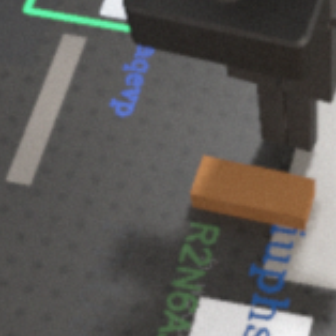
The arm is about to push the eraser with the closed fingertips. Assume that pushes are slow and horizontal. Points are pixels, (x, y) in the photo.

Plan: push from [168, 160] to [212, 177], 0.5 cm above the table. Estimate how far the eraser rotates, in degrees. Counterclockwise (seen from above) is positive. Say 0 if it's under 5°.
0

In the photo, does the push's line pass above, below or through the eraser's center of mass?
Through it

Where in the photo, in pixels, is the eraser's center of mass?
[253, 193]

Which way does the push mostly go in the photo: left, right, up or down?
right
